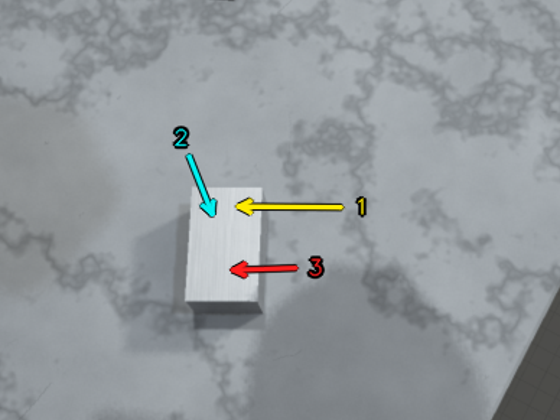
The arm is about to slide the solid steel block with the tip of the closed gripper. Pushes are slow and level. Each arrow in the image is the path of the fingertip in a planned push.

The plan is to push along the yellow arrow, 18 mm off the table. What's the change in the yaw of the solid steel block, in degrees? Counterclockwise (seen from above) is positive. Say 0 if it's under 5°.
30
